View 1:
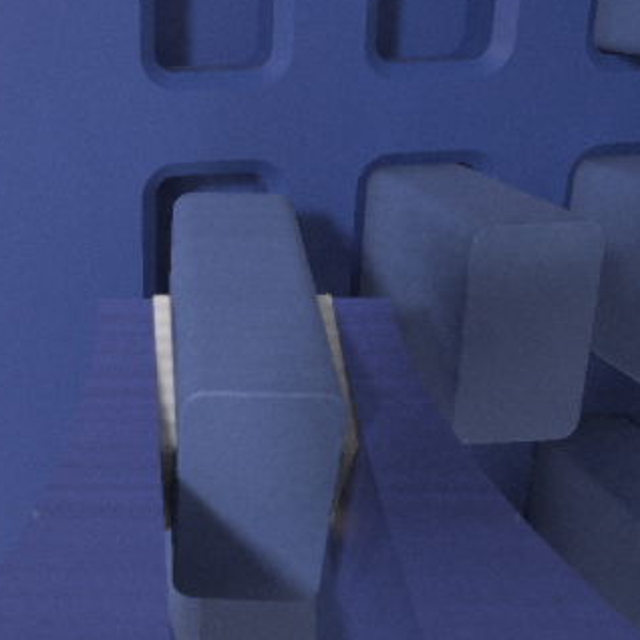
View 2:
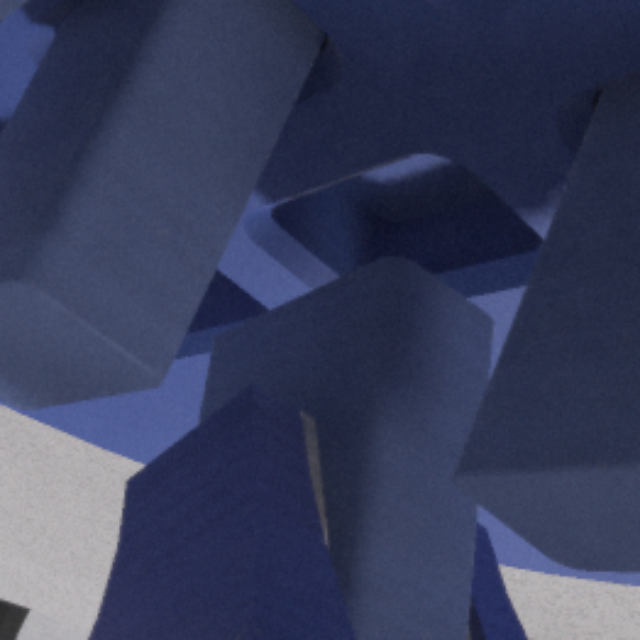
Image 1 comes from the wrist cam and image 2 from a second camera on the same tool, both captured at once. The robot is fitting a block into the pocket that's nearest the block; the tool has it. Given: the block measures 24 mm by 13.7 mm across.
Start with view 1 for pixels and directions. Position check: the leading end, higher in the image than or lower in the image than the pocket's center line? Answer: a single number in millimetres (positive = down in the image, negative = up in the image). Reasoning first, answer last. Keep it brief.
Leading end at (227, 284), pocket at (213, 272)
Gap along the axis ≈ 9.2 mm
Pushed straight in, it lands at (213, 263)
Its miss has a component of 8.7 px up in the image
Scale that way ≈ 7.46 px/mm
Offset = 8.7 / 7.46 = 1.2 mm
So: -1.2
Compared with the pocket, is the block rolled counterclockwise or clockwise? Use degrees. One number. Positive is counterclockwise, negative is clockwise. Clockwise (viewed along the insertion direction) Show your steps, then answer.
Across its leading end, its midline runs from (170, 283) to (284, 285)
Matched to the pocket, that would run from (170, 284) to (284, 284)
So it's rolled about 1° clockwise
So: -1
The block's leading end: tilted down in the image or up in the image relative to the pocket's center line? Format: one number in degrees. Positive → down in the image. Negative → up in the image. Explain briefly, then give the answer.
Leading end at (227, 284)
30 mm back along its center line: (246, 437)
If it were straight, that would be at (290, 376)
The difference has a component of 64.3 px down in the image
At about 9.74 px/mm, that's 64.3 / 9.74 = 6.6 mm
Its tail end leans asin(6.6 / 30) = 13° that way, so its leading end points up in the image
So: -13
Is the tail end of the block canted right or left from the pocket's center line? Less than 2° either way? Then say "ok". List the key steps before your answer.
Leading end at (227, 284)
30 mm back along its center line: (246, 437)
If it were straight, that would be at (290, 376)
The difference has a component of 37.2 px left
At about 10.51 px/mm, that's 37.2 / 10.51 = 3.5 mm
Its tail end leans asin(3.5 / 30) = 7° that way, so its leading end points right
So: Left
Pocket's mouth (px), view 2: (390, 245)
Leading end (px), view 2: (346, 331)
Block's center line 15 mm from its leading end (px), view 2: (325, 479)
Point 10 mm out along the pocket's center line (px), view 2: (351, 336)
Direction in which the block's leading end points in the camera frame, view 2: [0.19, -0.90, 0.38]
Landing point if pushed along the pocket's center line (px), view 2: (382, 248)
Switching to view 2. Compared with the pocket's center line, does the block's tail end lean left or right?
Right
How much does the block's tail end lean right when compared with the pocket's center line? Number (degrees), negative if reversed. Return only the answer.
13
